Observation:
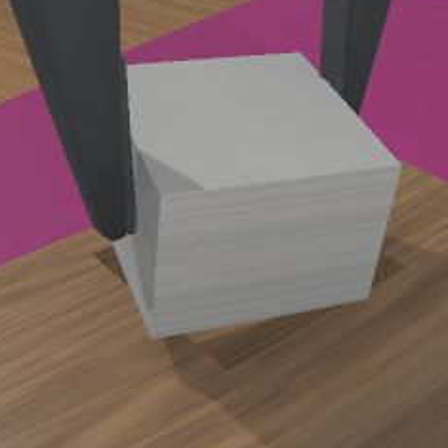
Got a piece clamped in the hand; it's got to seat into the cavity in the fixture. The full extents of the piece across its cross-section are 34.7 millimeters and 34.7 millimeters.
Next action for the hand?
Tilt the piece's top 8 degrees left and 4 degrees to the far side, pivoting on its lower end. Turn it 18 degrees counterclockwise, as seen from its top. Shift the piece 4 mm right and 3 mm to the far side. Then slide it straight in.
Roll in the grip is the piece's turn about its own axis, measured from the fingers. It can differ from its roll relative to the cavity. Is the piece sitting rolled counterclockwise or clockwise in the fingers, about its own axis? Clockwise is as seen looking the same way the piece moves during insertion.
clockwise
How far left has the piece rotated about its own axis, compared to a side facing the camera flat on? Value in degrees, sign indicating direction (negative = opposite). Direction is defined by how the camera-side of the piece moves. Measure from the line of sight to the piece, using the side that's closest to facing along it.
-25
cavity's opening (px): (247, 262)
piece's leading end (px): (224, 247)
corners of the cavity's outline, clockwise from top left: (92, 254), (261, 181), (407, 267), (227, 370)
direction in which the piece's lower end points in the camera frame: [-0.11, 0.84, 0.53]
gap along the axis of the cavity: 6 mm
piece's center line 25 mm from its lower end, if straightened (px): (218, 107)
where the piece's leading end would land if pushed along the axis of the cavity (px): (225, 274)
